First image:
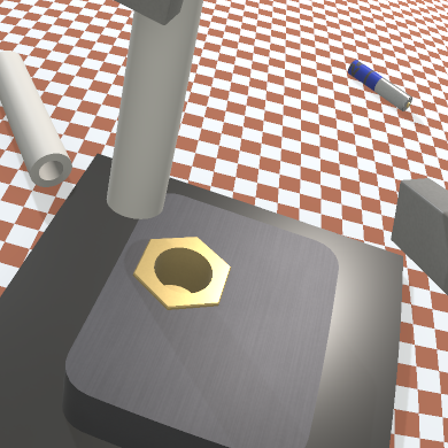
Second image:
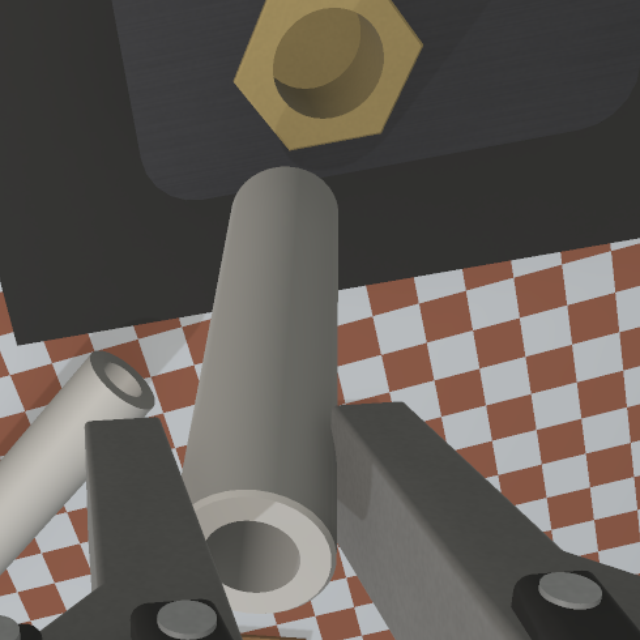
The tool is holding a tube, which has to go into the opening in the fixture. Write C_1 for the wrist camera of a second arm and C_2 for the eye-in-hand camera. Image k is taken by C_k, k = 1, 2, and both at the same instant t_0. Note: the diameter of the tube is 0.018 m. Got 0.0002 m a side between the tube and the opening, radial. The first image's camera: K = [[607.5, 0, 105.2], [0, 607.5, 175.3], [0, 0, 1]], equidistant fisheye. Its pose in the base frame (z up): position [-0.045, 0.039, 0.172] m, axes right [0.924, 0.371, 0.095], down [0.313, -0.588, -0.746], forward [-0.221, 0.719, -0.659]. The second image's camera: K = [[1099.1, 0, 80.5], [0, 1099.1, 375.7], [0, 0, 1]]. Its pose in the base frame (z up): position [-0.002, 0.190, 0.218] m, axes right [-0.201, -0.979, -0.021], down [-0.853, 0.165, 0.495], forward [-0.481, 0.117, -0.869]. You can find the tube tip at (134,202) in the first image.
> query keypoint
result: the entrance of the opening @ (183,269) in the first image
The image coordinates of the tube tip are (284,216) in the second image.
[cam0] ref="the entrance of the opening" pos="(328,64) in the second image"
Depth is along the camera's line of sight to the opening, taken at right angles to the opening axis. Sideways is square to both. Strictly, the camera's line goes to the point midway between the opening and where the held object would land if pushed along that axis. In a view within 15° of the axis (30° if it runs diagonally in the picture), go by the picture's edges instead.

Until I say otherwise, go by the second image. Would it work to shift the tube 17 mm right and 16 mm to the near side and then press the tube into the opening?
Not yet. Tilt the tube's rear end 11 deg right, pivoting on its leading end. Then make that move, and slide it straight in.
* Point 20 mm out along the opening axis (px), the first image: (196,224)
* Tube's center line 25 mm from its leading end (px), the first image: (147,131)
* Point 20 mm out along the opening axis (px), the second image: (351,97)
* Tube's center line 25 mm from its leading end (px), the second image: (277,288)
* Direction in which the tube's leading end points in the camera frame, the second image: [0.19, -0.55, 0.81]
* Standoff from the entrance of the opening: 10 mm
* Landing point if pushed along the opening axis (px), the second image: (276,196)
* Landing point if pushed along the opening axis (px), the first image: (131,223)

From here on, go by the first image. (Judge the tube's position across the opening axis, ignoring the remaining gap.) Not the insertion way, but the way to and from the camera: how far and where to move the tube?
14 mm closer to the camera

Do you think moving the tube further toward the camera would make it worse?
No
